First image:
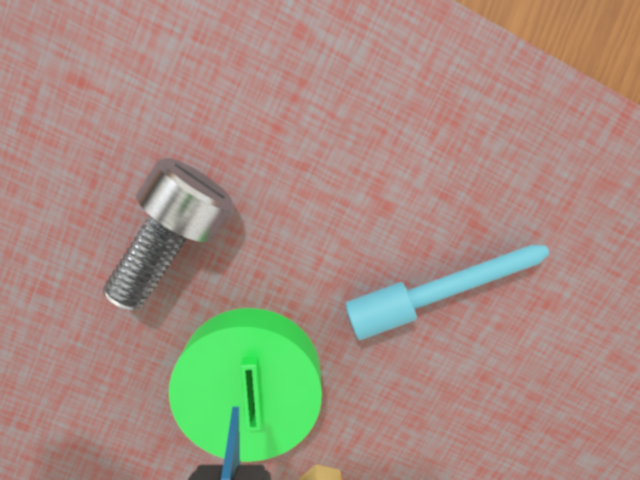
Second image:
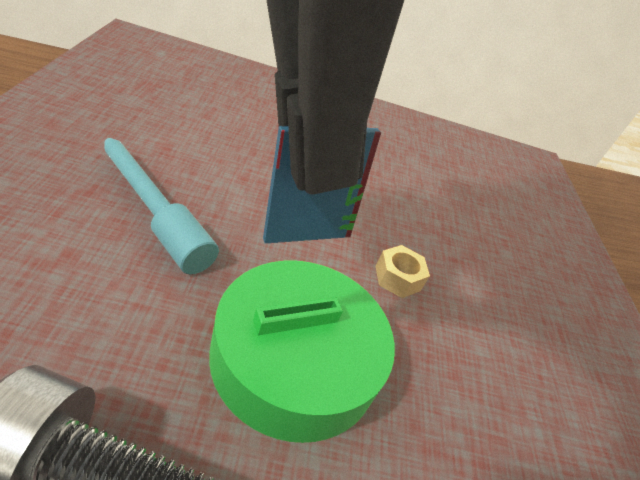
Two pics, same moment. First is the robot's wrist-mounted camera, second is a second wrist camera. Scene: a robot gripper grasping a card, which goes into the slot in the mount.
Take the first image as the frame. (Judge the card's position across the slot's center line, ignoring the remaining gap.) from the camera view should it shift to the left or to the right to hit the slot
to the right
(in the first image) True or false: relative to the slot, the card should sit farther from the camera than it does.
True
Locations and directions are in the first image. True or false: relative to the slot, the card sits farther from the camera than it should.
False
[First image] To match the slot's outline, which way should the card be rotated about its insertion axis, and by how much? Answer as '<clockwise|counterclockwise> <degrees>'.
counterclockwise 3
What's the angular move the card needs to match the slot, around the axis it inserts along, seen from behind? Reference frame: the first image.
3 degrees counterclockwise
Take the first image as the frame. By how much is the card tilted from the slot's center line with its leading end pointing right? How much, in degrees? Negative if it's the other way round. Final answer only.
-3
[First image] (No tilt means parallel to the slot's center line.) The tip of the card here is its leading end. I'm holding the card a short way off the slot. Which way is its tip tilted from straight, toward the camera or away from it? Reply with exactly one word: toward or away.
away
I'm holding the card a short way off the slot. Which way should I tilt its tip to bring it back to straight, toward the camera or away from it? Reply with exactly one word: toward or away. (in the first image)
toward
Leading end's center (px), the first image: [236, 441]
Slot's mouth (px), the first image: [250, 399]
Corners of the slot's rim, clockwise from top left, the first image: [244, 369], [252, 369], [256, 427], [249, 427]
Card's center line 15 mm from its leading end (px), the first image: [232, 475]
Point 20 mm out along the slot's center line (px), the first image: [243, 433]
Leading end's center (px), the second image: [307, 238]
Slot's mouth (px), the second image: [301, 308]
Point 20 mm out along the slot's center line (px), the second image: [316, 266]
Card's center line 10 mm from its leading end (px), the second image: [314, 208]
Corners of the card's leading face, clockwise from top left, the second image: [262, 238], [347, 232], [350, 237], [264, 244]
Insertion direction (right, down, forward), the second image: [-0.25, 0.71, 0.66]
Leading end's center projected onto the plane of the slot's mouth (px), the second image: [283, 312]
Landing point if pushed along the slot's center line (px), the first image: [249, 384]
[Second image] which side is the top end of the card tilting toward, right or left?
left
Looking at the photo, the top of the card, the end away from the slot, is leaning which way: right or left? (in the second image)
left
